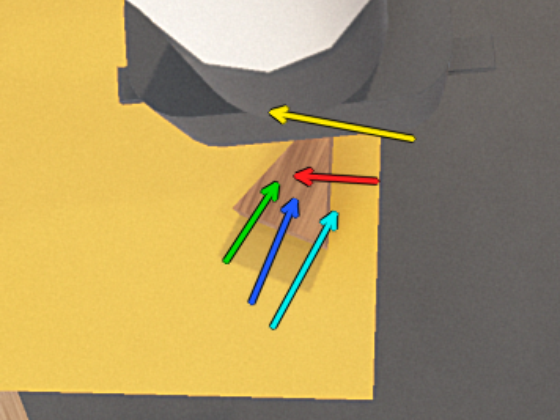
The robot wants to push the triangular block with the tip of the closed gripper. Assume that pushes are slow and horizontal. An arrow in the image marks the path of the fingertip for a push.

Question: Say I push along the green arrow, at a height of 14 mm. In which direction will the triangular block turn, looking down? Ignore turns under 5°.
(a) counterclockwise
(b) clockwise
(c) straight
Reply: b
